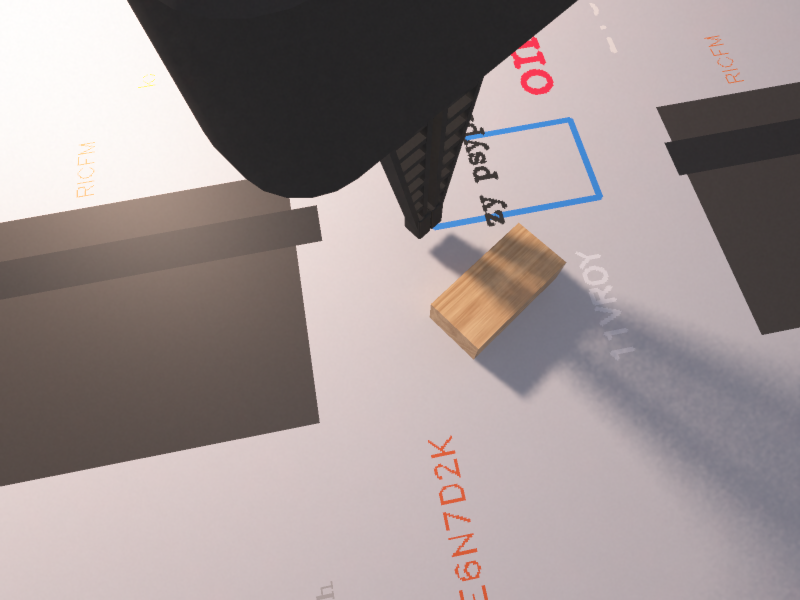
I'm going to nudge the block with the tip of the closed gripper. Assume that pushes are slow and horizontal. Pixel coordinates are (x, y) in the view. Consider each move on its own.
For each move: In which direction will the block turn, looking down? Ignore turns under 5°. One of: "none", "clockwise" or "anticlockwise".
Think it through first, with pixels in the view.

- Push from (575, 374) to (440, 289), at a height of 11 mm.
Center of mass: (496, 290)
Looking along the push, its line passes 15 mm left of the center of mass.
Pushing on the left turns it clockwise.
Answer: clockwise

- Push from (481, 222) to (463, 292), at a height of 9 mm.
Center of mass: (496, 290)
Looking along the push, its line passes 15 mm right of the center of mass.
Pushing on the right turns it counterclockwise.
Answer: anticlockwise

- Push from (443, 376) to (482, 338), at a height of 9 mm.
Center of mass: (496, 290)
Looking along the push, its line passes 12 mm right of the center of mass.
Pushing on the right turns it counterclockwise.
Answer: anticlockwise

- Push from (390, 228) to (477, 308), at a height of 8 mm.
Center of mass: (496, 290)
Looking along the push, its line passes 13 mm right of the center of mass.
Pushing on the right turns it counterclockwise.
Answer: anticlockwise

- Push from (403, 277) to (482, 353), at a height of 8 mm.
Center of mass: (496, 290)
Looking along the push, its line passes 27 mm right of the center of mass.
Pushing on the right turns it counterclockwise.
Answer: anticlockwise
